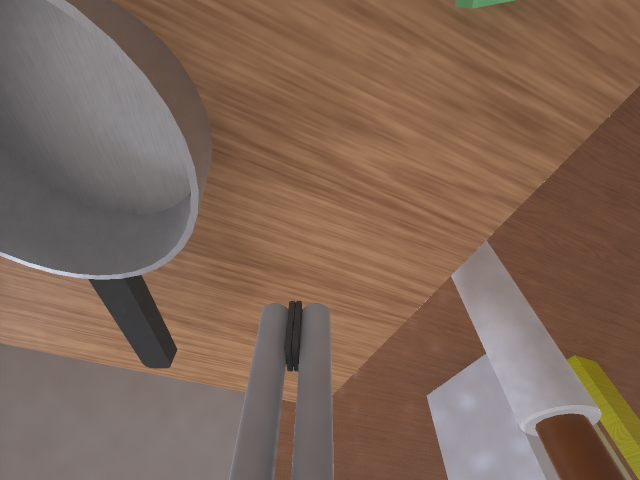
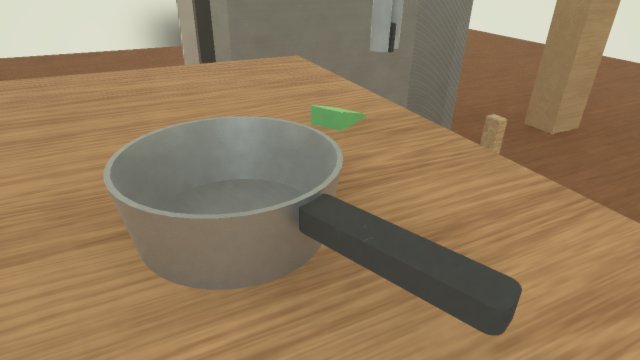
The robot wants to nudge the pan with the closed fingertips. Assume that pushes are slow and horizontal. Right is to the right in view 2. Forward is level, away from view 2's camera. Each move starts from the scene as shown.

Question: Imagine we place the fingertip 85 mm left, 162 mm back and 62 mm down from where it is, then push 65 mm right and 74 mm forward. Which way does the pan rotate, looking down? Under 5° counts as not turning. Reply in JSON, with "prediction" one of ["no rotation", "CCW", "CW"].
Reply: {"prediction": "CCW"}

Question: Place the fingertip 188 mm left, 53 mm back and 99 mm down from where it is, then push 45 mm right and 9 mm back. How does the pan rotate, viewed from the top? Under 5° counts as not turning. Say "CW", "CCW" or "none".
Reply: none

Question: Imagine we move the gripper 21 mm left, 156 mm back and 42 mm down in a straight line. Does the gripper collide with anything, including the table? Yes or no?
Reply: No

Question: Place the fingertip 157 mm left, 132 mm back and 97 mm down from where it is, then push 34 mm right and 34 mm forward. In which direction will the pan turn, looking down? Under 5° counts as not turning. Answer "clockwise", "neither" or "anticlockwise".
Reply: neither

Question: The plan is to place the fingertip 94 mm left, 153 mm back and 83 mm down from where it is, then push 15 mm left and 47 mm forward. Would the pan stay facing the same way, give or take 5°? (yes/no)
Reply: no

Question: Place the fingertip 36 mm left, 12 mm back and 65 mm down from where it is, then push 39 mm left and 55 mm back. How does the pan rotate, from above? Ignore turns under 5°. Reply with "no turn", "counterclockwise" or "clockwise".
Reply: clockwise

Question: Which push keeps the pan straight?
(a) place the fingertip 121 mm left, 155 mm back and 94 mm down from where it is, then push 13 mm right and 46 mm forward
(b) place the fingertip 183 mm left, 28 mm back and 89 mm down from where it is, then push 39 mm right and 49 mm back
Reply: (a)

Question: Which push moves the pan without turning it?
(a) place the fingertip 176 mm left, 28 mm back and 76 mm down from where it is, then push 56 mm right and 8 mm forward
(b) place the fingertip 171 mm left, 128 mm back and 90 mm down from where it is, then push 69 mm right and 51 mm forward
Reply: (b)

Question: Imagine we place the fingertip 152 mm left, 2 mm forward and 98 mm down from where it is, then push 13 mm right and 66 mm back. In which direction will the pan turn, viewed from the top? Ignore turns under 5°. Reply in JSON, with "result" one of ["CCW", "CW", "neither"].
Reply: {"result": "CCW"}

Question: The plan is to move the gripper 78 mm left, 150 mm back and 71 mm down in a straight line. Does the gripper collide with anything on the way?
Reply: Yes

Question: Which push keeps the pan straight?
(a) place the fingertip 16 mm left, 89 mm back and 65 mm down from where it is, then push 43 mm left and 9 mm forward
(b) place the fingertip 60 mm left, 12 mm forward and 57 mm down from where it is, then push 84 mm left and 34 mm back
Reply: (a)

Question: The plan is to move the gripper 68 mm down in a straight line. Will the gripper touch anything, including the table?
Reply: No

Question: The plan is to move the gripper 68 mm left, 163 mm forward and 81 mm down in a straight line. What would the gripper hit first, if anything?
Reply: Nothing

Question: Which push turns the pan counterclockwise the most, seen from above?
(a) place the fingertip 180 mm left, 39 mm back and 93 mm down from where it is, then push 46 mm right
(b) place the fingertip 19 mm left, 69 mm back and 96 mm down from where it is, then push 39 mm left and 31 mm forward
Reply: (b)
